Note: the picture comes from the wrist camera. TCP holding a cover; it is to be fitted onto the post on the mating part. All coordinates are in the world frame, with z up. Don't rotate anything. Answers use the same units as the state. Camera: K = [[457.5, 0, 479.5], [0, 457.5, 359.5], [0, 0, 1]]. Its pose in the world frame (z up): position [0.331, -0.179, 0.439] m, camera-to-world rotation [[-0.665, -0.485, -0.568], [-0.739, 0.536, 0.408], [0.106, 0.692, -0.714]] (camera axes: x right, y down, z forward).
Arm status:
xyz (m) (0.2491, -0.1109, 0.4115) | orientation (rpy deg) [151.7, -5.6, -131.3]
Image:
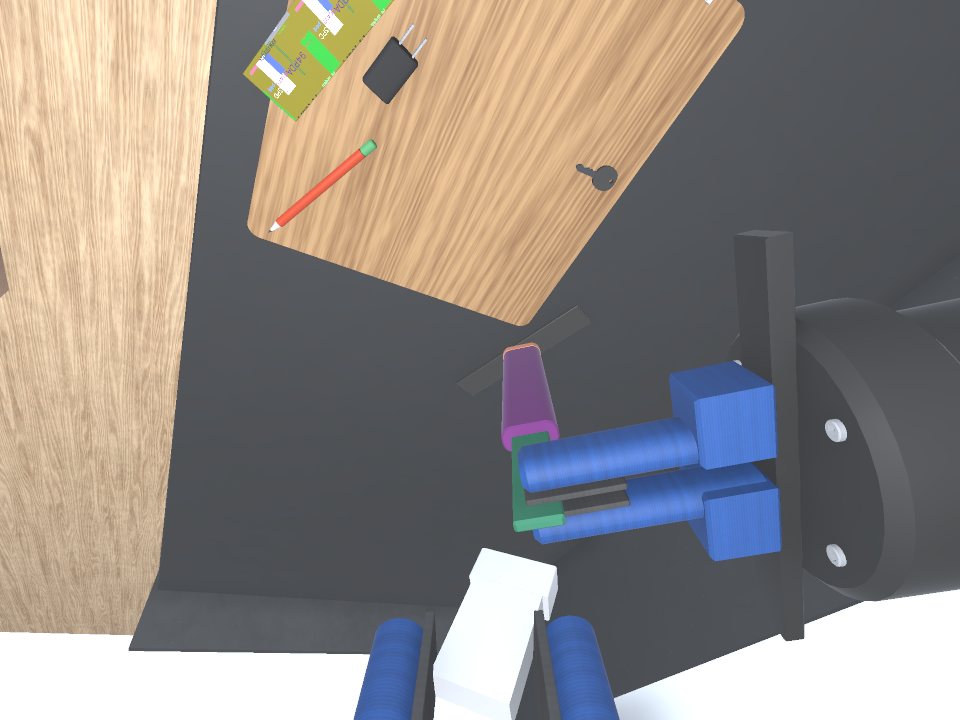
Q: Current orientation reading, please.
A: [151.7, -5.6, -131.3]
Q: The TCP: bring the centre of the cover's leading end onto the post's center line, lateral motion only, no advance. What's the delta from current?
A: (-0.0015, -0.0060, -0.0005)
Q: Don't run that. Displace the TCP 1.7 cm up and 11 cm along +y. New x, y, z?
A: (0.2491, -0.0009, 0.4285)
